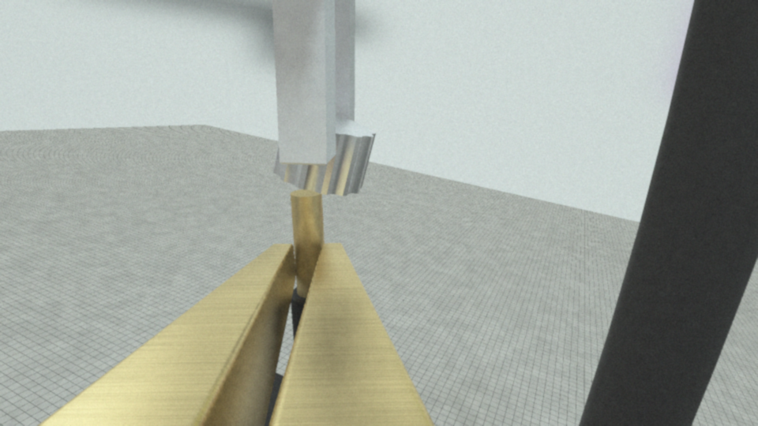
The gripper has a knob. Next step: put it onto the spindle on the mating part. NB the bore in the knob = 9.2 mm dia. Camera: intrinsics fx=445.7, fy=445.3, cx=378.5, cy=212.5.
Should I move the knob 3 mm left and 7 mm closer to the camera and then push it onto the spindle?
Not yet. That move goes the wrong way. Swing the knob's tail end 14 degrees left and 6 degrees farther from the camera, pivoting on its leading end. Shift the knob 3 mm left and 7 mm farther from the camera. Then slide it straight on.
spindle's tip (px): [306, 192]
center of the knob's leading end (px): [318, 178]
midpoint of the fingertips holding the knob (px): [324, 147]
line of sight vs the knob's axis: 72 degrees
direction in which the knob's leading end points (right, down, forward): [-0.25, 0.90, 0.34]
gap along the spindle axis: 6 mm
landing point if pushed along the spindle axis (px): [319, 198]
